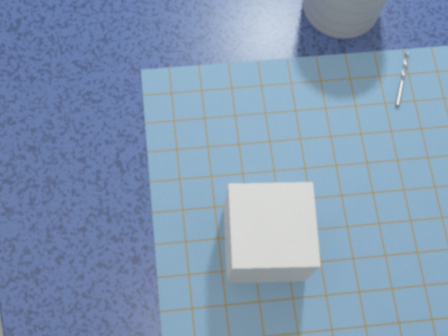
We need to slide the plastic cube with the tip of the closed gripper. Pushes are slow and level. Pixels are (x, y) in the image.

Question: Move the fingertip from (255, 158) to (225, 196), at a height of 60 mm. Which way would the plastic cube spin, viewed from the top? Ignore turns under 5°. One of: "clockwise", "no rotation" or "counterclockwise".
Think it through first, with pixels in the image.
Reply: In the image, it goes mostly down.
The center of mass is at (268, 234). Projected to the push's height, it's at (272, 225).
The push's line passes left of the center of mass.
Pushing down, left of the center of mass, turns it counterclockwise.
Answer: counterclockwise
